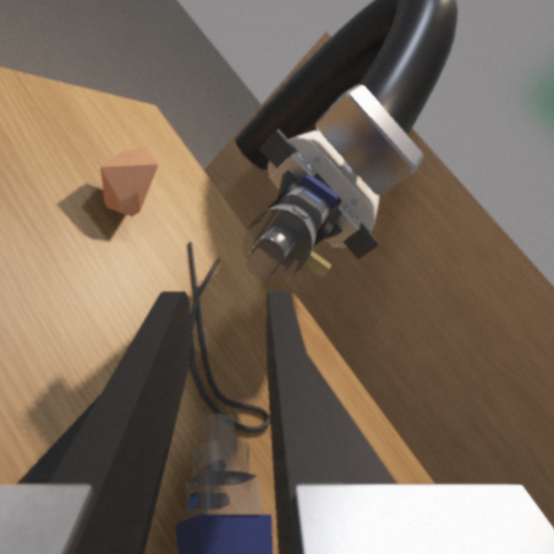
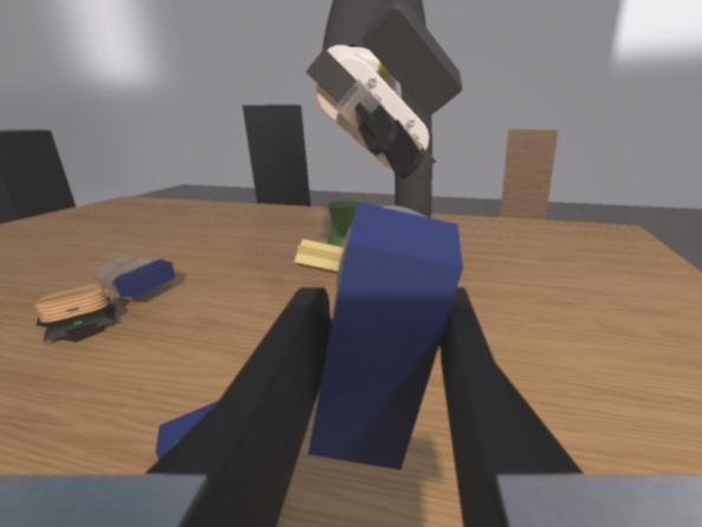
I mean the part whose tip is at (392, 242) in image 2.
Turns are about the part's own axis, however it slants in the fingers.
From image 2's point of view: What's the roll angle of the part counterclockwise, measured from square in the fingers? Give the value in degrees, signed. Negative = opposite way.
-13
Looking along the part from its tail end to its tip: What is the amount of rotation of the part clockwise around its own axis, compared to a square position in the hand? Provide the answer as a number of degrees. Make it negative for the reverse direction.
+13
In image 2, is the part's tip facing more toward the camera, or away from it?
away
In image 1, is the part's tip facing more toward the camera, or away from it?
toward
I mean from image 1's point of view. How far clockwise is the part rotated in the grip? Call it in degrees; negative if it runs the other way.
-13
